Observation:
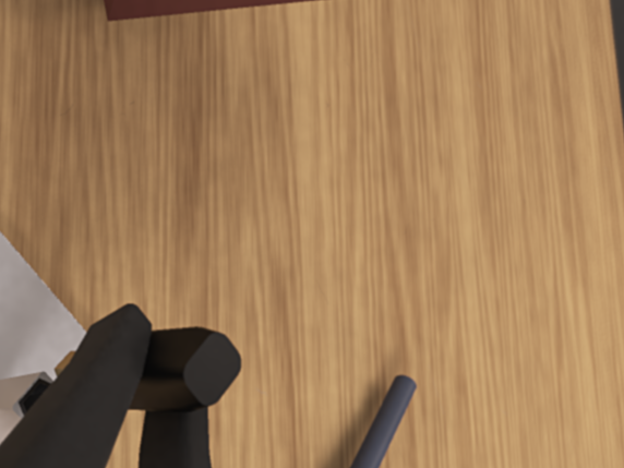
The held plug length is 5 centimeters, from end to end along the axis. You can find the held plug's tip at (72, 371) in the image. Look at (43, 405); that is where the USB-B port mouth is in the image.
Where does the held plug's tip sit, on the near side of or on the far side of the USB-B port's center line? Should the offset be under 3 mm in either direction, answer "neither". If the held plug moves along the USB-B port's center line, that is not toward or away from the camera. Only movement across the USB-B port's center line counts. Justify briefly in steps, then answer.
Tip at (72, 371), USB-B port at (43, 405)
Gap along the axis ≈ 2.2 mm
Pushed straight in, it lands at (66, 372)
Its miss has a component of 27.4 px to the far side
Scale that way ≈ 3.96 px/mm
Offset = 27.4 / 3.96 = 6.9 mm
=> far side
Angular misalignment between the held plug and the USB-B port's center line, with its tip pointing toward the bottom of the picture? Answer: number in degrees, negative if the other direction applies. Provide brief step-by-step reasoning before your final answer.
Tip at (72, 371)
50 mm back along its center line: (212, 368)
If it were straight, that would be at (229, 342)
The difference has a component of 22.9 px toward the bottom of the picture
At about 5.68 px/mm, that's 22.9 / 5.68 = 4.0 mm
Its rear end leans asin(4.0 / 50) = 5° that way, so its tip points toward the top of the picture
=> -5
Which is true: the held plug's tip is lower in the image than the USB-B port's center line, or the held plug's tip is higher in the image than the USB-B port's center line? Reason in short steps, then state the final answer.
Tip at (72, 371), USB-B port at (43, 405)
Gap along the axis ≈ 2.2 mm
Pushed straight in, it lands at (66, 372)
Its miss has a component of 29.3 px toward the top of the picture
Scale that way ≈ 4.56 px/mm
Offset = 29.3 / 4.56 = 6.4 mm
=> higher
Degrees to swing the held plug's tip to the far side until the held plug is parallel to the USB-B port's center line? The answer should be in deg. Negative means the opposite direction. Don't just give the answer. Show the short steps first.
If it were straight, the held plug would be seen about 34° from end-on
It's seen about 28° from end-on
Its rear end leans 34 - 28 = 6° to the near side, so its tip points to the far side
=> -6
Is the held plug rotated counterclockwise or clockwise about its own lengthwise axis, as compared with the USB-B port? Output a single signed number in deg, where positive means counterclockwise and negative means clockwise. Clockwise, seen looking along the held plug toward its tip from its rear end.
0
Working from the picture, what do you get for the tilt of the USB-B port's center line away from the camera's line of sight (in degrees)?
32°
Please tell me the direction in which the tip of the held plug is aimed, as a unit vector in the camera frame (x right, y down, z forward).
[-0.66, 0.05, 0.75]
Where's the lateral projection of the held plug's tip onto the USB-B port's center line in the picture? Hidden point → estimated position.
(49, 405)
